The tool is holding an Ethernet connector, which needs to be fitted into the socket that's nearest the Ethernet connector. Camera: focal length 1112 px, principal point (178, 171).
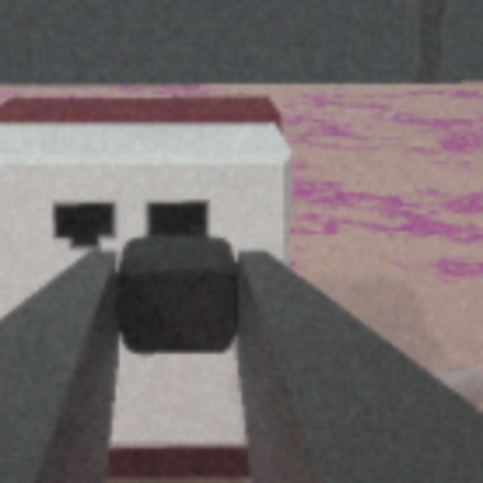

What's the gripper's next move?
It's lined up and straight, so guide it straight in.
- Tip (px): (177, 253)
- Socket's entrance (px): (177, 219)
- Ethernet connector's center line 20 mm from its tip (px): (177, 285)
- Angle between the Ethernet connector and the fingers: 0 degrees
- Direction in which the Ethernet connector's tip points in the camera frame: [0.00, -0.19, 0.98]
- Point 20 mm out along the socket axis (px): (177, 244)
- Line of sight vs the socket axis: 13 degrees
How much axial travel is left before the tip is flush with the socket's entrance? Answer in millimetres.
Can't tell exactly when looking along the axis: about 6 to 30 mm. A side view would help.
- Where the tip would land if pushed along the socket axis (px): (177, 219)
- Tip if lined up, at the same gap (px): (177, 253)
